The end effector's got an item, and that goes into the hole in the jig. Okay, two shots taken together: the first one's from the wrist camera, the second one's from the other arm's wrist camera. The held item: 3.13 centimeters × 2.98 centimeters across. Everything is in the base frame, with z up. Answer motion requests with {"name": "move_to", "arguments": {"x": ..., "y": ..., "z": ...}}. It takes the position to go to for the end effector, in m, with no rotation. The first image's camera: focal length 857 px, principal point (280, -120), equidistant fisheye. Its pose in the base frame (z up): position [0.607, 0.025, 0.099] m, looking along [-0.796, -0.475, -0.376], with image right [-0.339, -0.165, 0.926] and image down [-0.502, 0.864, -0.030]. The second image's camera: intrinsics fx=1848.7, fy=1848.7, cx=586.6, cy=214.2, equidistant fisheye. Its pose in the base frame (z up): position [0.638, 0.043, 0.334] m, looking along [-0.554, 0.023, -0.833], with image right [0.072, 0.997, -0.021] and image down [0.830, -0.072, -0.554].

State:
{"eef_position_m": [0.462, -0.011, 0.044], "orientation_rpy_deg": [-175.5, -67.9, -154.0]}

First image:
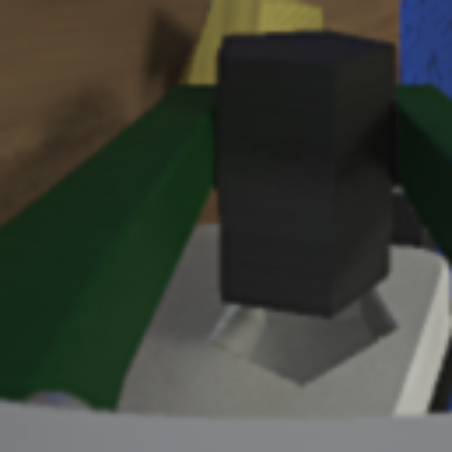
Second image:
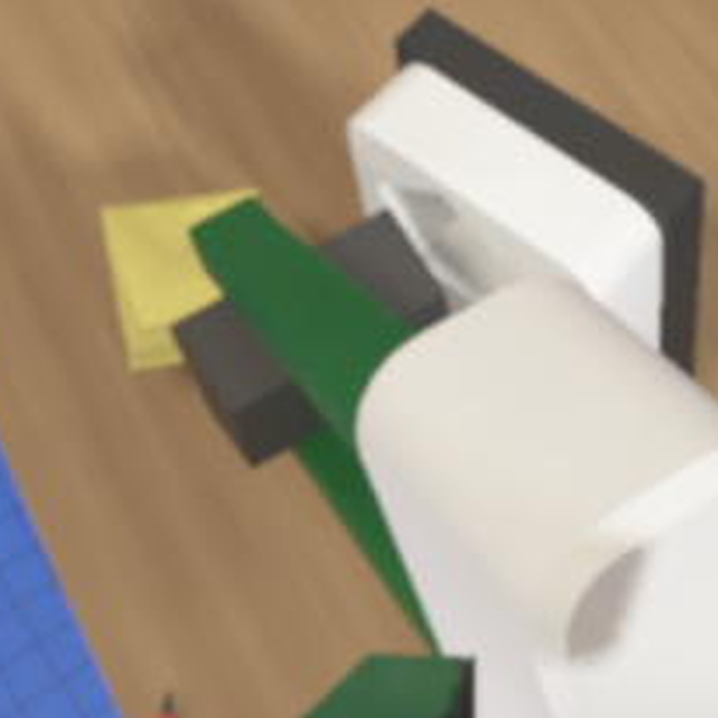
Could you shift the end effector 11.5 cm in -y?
{"name": "move_to", "arguments": {"x": 0.462, "y": -0.126, "z": 0.044}}
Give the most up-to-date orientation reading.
[-175.5, -67.9, -154.0]
